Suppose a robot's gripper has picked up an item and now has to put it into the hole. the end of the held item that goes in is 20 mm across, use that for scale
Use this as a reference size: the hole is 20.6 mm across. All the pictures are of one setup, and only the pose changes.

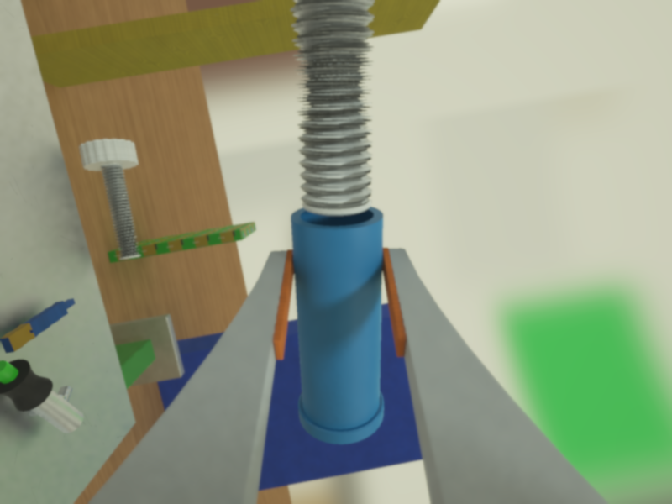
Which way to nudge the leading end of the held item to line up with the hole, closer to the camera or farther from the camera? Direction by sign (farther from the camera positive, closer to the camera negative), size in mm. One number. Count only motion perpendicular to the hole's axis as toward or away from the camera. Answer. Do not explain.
0.0
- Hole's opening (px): [337, 214]
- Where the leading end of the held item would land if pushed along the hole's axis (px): [337, 214]

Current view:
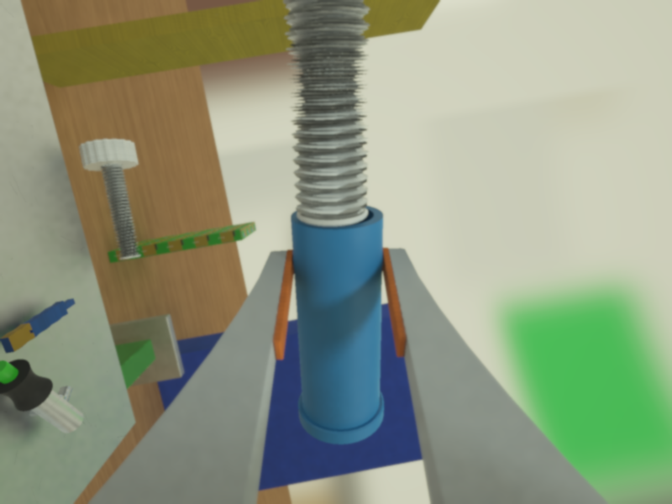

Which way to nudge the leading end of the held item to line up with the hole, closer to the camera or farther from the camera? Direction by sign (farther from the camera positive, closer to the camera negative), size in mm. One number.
+2.7
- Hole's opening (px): [337, 214]
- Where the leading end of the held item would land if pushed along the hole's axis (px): [332, 217]

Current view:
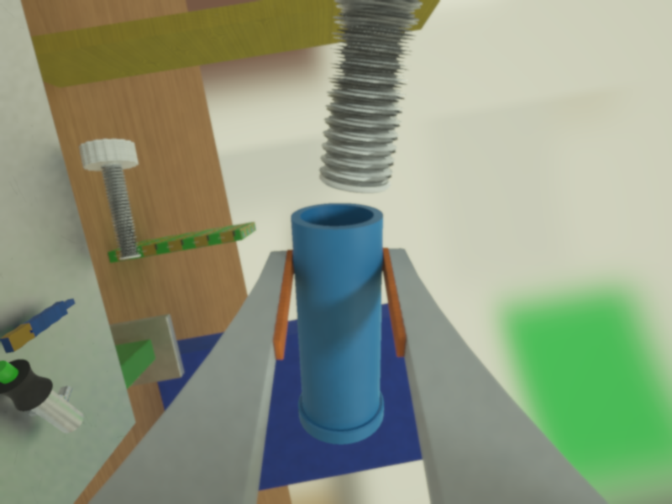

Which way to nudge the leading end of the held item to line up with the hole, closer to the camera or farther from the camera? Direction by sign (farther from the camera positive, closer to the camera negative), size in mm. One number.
+0.9
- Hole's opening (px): [337, 214]
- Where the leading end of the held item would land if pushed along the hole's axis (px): [354, 215]

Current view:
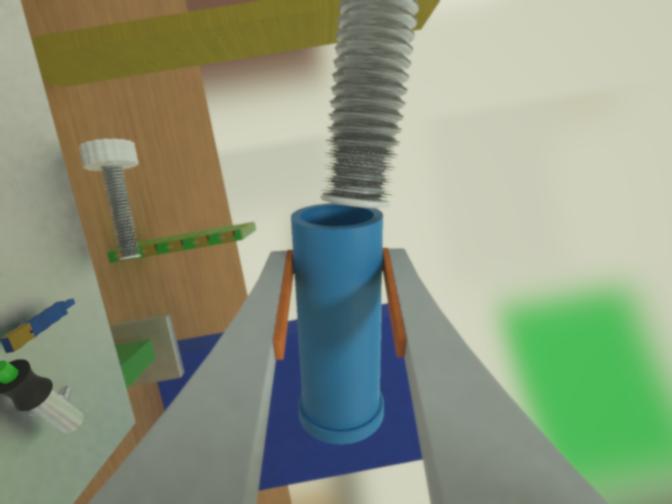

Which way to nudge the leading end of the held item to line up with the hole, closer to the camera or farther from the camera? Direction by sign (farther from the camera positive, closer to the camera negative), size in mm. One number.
+3.5
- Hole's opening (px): [337, 214]
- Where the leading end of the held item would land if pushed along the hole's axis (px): [355, 218]

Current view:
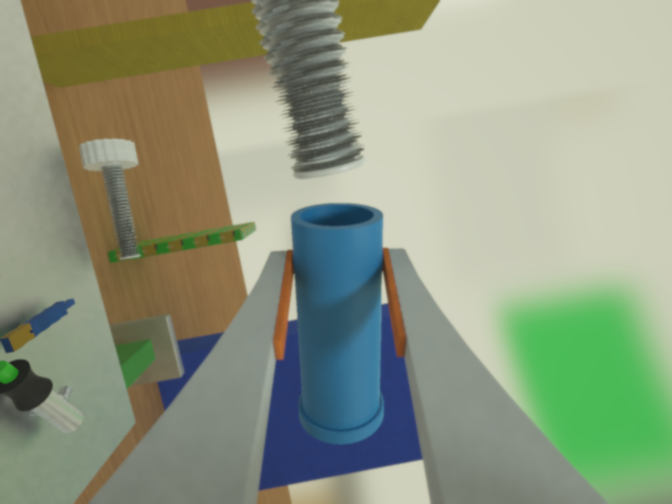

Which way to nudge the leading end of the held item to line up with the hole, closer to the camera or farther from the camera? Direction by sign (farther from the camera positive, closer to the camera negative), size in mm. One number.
+5.3
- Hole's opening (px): [337, 214]
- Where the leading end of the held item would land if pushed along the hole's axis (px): [331, 220]

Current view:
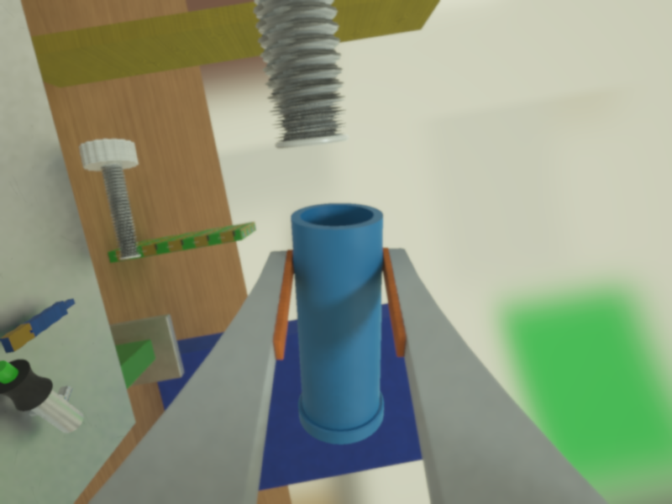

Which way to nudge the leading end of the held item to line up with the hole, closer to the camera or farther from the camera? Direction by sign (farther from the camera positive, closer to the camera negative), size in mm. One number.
+1.4
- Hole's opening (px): [337, 214]
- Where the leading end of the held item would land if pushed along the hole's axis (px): [315, 216]

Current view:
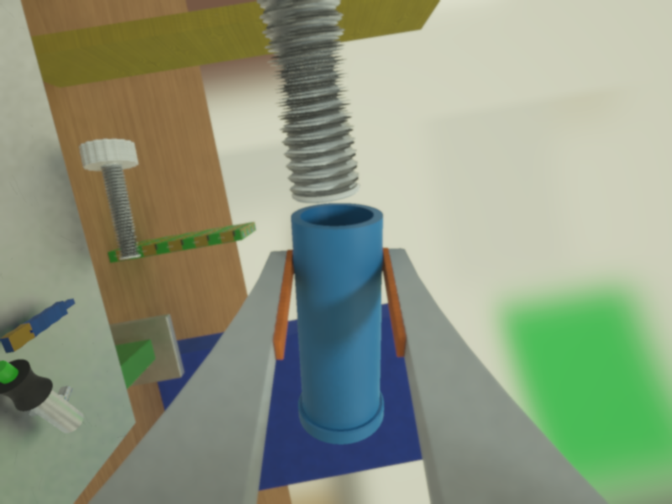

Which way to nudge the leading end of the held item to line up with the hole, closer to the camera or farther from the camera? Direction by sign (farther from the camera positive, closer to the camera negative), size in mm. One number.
-2.0
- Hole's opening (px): [337, 214]
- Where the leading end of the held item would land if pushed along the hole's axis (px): [326, 212]

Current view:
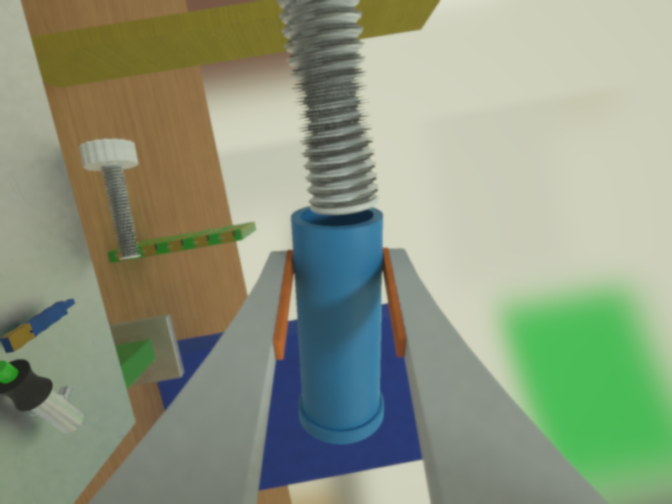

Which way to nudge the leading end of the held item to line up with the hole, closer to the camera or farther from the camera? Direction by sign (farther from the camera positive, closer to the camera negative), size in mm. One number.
+0.4
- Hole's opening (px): [337, 214]
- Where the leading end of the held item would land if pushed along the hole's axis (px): [345, 214]
